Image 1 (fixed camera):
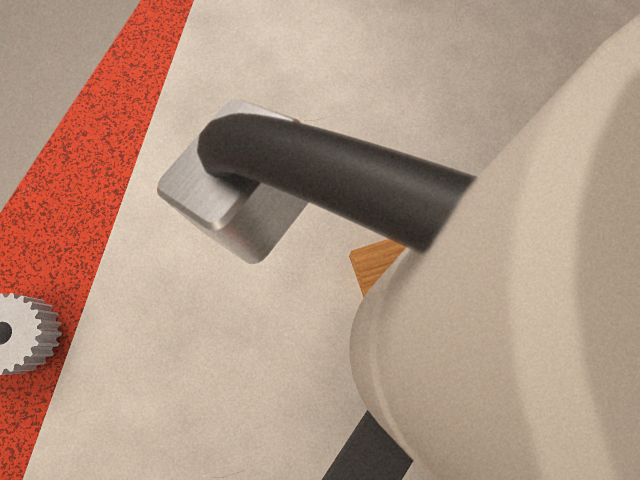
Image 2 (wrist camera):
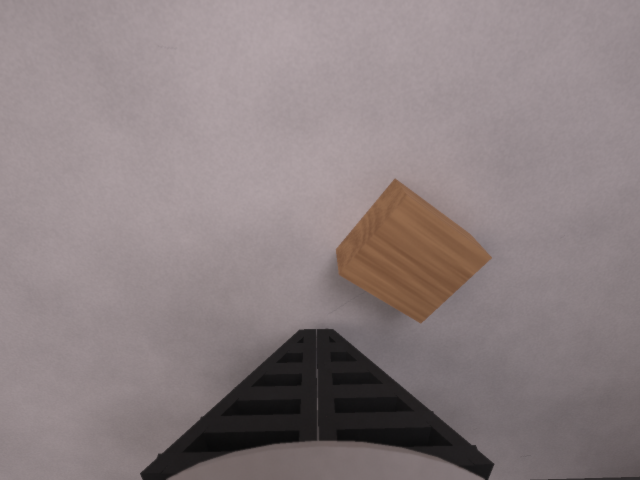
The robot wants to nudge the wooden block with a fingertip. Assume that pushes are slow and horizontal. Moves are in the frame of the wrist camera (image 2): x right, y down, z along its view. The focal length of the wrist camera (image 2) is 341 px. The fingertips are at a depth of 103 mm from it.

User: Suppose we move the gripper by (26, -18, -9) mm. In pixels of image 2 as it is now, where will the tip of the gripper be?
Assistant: (410, 294)

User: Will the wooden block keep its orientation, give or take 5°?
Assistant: No
